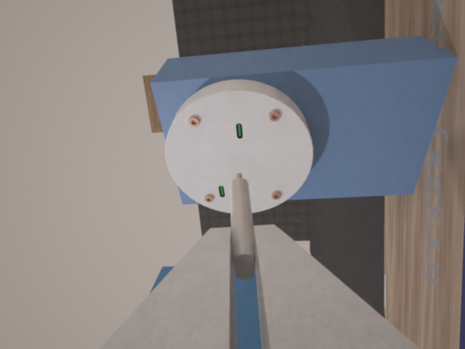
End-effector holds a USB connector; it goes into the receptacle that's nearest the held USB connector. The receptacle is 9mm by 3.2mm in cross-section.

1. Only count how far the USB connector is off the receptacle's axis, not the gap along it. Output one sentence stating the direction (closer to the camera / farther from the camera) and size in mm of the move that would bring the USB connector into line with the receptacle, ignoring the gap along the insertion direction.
Move it 2.2 mm farther from the camera.

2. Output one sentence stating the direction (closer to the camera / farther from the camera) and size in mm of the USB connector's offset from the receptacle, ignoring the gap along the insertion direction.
The USB connector is 2.2 mm closer to the camera.

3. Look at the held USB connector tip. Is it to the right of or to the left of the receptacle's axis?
Right

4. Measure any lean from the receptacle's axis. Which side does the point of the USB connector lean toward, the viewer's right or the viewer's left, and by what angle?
The viewer's left, 4°

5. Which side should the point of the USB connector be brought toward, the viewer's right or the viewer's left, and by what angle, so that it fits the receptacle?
The viewer's right, 4°

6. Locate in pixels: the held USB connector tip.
[239, 181]

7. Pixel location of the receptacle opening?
[239, 131]

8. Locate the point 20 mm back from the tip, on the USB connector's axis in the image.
[241, 216]

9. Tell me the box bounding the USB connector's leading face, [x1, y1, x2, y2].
[235, 172, 242, 189]

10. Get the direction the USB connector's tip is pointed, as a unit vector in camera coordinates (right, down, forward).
[-0.02, -0.58, 0.81]

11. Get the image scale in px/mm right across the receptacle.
2.0

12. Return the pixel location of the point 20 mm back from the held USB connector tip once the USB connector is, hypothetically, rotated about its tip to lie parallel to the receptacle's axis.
[237, 217]

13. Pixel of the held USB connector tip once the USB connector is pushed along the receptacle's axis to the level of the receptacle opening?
[241, 127]
